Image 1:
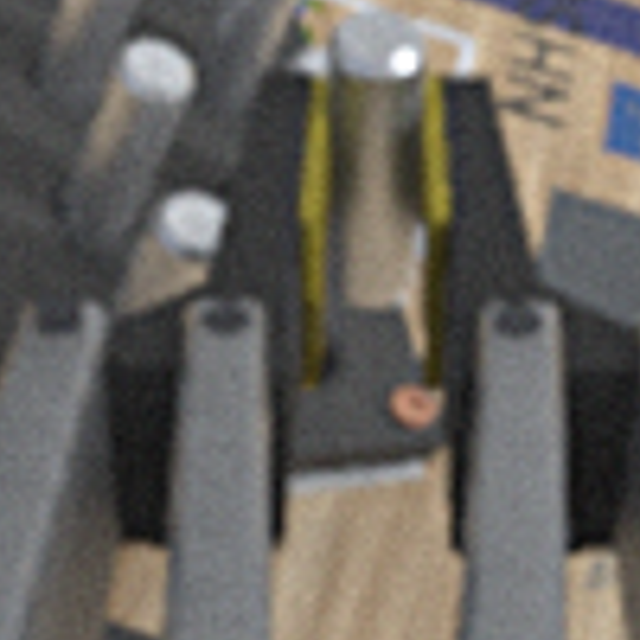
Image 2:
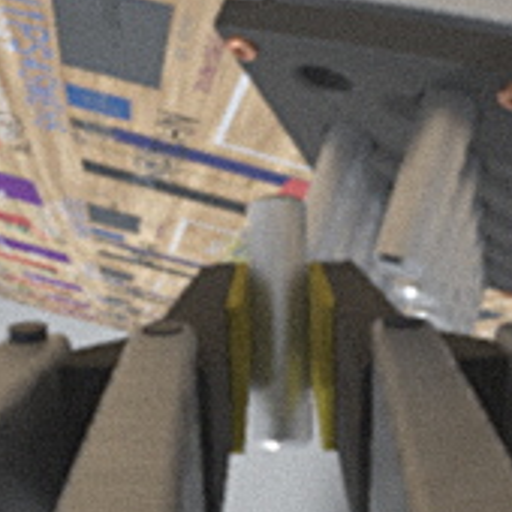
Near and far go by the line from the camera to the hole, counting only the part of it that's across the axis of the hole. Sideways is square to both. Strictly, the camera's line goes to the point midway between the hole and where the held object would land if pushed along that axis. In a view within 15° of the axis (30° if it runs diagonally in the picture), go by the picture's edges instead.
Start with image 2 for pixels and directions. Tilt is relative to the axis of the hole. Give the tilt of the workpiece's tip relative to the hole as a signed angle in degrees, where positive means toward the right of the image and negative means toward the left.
-20.8°
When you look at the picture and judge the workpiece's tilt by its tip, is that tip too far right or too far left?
The tip is too far left.
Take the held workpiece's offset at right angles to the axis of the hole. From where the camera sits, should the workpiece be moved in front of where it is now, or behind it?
behind
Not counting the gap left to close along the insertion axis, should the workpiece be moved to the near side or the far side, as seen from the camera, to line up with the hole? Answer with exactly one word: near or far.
far
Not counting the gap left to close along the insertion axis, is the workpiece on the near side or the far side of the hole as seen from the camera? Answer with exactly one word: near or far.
near
